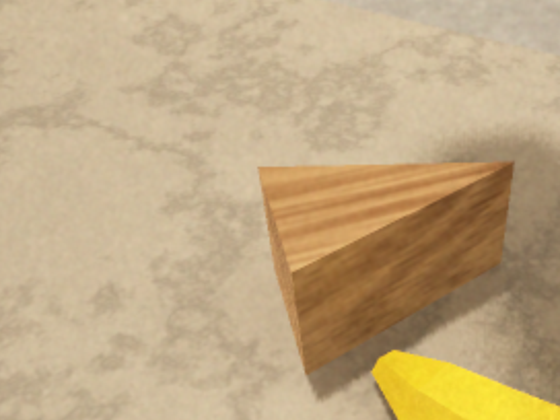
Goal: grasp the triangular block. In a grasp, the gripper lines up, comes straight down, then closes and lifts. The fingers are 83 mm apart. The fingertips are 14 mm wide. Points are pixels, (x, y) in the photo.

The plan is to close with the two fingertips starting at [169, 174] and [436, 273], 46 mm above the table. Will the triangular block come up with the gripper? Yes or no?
No
